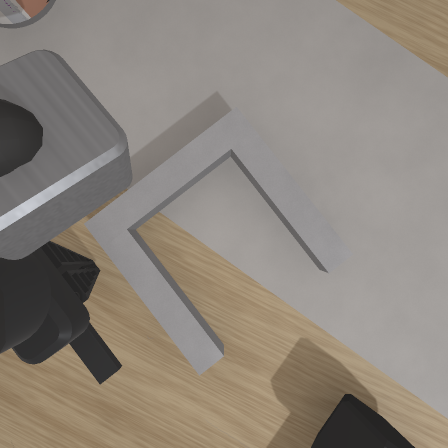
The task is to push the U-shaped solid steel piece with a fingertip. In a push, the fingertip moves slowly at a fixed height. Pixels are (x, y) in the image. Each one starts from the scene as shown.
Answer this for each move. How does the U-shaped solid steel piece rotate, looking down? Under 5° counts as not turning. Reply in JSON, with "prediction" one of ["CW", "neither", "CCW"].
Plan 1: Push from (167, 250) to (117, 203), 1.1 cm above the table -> {"prediction": "CW"}
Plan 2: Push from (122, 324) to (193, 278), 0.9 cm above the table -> {"prediction": "CCW"}
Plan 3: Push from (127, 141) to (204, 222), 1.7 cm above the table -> {"prediction": "neither"}
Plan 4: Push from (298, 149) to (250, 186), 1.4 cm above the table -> {"prediction": "neither"}
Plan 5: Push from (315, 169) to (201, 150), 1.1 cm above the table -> {"prediction": "CCW"}
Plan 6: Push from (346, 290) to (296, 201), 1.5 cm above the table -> {"prediction": "CCW"}
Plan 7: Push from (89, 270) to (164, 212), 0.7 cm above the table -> {"prediction": "CW"}
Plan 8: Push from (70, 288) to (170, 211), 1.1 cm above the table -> {"prediction": "CW"}
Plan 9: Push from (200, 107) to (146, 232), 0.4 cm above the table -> {"prediction": "CCW"}
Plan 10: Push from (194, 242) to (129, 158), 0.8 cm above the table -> {"prediction": "CW"}
